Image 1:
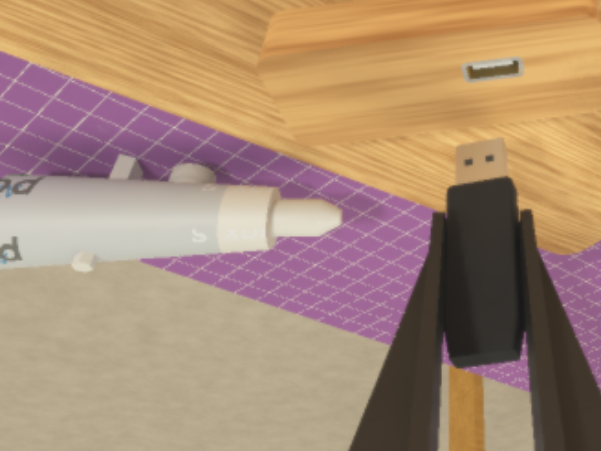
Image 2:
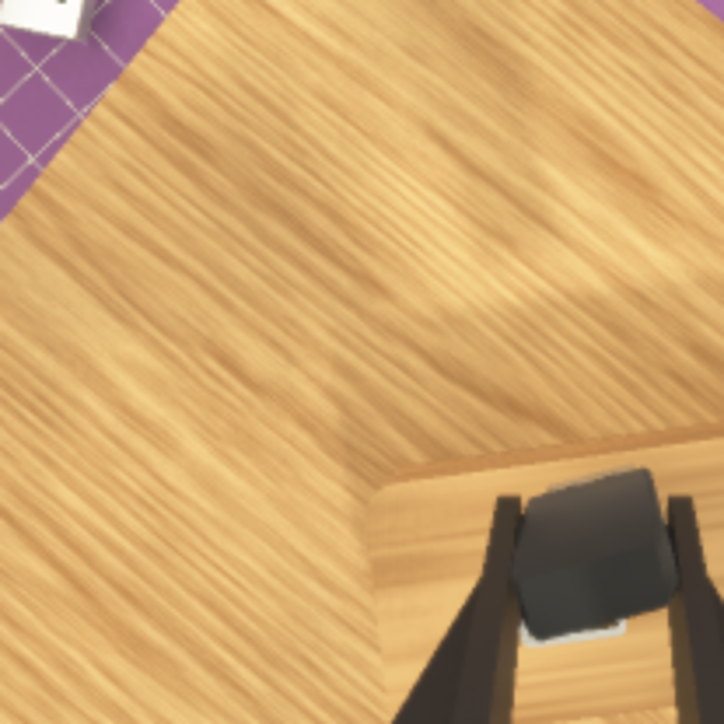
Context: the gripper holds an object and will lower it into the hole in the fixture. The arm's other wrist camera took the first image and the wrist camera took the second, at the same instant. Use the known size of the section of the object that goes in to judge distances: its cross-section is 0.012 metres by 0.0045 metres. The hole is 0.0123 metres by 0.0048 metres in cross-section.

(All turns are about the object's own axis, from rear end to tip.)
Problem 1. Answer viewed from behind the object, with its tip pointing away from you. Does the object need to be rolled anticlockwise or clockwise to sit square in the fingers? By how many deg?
14.9° clockwise
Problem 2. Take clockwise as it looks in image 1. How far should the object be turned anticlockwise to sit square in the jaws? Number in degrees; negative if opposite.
-14.9
